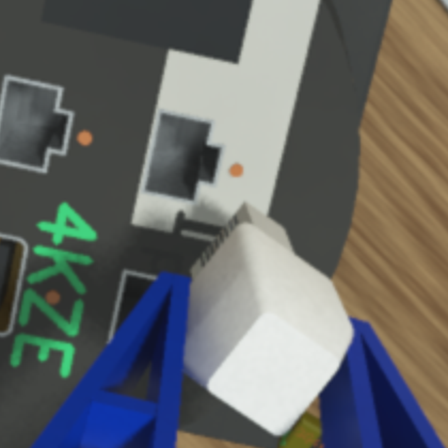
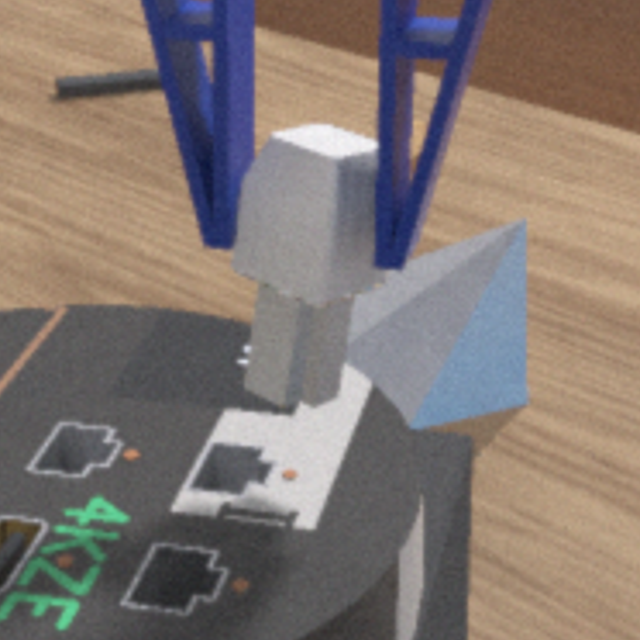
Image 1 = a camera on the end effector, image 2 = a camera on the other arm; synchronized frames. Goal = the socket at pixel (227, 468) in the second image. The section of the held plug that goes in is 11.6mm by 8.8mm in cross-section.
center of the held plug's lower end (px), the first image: [237, 248]
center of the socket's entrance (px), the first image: [177, 157]
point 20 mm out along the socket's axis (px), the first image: [165, 219]
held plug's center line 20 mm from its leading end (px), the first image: [257, 317]
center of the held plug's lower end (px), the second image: [292, 388]
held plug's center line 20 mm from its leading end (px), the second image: [314, 240]
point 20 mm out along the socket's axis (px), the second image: [222, 333]
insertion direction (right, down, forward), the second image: [0.04, 0.93, 0.37]
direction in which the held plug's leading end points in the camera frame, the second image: [-0.11, 0.94, 0.31]
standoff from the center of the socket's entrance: 15.4 mm
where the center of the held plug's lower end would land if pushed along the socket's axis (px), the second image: [294, 493]
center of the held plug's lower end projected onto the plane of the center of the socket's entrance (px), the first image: [240, 197]
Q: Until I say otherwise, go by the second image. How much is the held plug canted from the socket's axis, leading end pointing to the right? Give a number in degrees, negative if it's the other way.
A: -9
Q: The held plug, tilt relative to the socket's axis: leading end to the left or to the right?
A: left
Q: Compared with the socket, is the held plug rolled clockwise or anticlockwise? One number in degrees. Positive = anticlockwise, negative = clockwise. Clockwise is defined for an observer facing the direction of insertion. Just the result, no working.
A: -26
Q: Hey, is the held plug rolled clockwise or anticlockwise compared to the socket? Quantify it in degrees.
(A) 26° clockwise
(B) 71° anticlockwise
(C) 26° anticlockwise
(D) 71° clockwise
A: A
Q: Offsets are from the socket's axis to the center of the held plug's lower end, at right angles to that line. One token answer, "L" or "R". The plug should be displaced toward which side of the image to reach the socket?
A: L
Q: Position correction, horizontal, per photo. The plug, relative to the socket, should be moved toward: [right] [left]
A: Left
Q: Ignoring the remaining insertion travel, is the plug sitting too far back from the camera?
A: No.
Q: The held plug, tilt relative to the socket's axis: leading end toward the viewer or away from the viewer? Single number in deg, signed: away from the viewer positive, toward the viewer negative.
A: -4
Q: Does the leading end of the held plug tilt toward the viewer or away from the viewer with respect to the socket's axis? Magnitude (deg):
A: 4° toward
